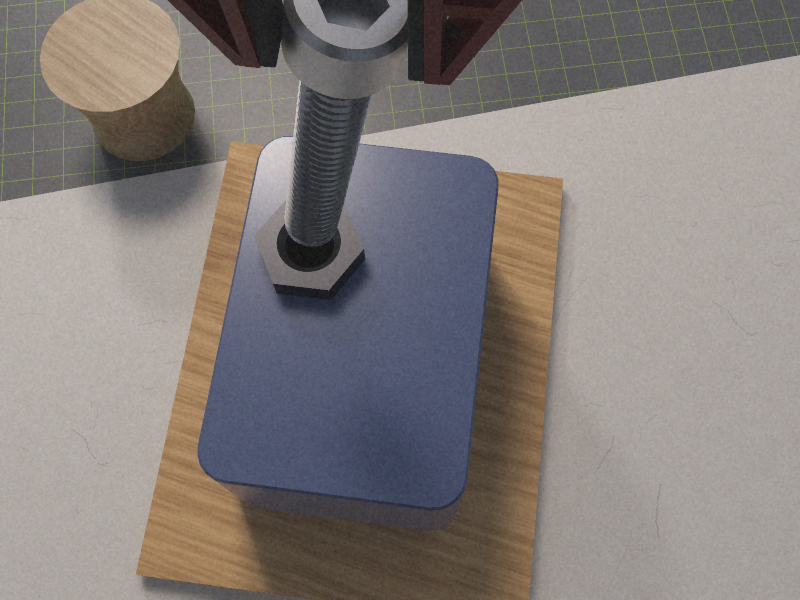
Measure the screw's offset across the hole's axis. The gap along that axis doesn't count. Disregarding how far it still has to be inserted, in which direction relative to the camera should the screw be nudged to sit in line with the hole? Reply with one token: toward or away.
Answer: away
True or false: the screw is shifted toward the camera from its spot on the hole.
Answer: True
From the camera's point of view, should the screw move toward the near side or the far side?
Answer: Toward the far side.
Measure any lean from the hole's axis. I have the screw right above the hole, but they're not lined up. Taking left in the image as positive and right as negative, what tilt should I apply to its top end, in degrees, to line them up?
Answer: 10°
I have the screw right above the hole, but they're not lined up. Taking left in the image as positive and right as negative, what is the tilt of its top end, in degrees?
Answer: -10°
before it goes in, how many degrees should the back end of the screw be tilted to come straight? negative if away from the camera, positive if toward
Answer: -4°
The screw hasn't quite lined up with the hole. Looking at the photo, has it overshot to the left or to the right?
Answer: It has overshot to the right.
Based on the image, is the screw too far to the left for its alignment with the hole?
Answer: No
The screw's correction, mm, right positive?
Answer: -1.7 mm
